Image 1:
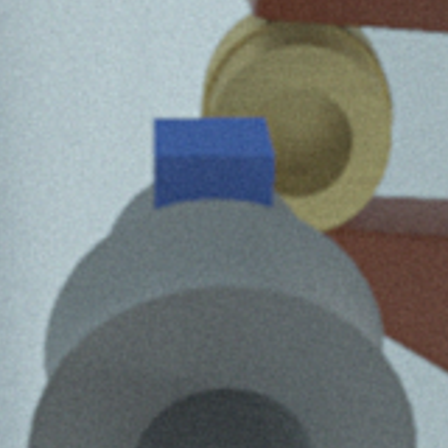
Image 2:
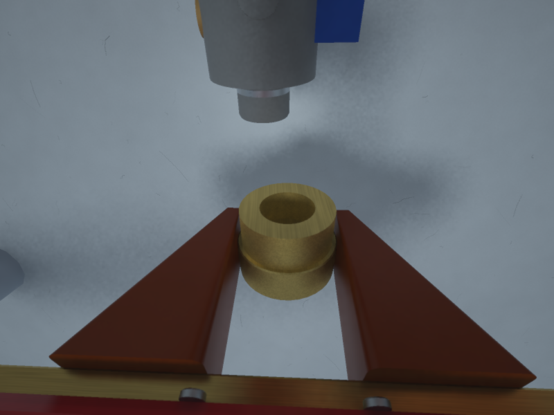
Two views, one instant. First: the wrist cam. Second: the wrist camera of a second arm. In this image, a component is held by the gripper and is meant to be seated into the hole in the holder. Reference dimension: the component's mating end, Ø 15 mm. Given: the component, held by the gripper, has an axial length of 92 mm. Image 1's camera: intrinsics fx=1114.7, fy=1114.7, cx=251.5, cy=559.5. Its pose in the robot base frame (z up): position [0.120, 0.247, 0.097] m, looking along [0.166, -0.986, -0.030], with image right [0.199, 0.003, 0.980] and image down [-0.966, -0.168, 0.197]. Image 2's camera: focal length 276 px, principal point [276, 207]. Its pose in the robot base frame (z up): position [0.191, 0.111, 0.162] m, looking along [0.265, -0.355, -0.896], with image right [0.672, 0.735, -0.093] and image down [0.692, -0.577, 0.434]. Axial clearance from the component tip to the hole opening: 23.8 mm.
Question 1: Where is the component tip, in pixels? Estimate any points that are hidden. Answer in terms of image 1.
[204, 240]
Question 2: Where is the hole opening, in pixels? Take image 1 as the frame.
[299, 145]
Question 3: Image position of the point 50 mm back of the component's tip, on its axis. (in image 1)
[220, 419]
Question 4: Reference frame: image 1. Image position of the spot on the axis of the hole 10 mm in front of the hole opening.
[302, 166]
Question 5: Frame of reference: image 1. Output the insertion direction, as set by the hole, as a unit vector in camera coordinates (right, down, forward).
[-0.01, -0.62, 0.78]
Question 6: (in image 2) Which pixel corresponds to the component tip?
[264, 114]
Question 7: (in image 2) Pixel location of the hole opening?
[287, 206]
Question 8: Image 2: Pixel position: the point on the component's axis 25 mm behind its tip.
[260, 12]
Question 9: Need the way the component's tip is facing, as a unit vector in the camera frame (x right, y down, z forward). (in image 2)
[0.01, 0.79, 0.62]
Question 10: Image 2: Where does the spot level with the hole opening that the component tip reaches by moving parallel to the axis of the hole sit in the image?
[266, 183]
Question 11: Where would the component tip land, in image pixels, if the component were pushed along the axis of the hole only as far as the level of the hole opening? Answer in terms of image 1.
[208, 182]
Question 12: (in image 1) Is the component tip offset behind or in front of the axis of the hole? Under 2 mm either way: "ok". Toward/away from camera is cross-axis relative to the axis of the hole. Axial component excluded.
Behind
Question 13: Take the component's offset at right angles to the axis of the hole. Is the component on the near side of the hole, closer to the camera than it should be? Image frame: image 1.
No
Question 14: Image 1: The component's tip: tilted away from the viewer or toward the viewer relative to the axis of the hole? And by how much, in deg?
Toward, 0.2 degrees
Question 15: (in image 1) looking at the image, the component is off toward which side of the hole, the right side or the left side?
the left side
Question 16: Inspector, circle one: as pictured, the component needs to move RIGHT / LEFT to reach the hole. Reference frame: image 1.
Right
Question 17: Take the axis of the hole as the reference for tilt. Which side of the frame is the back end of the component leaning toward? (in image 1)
Right
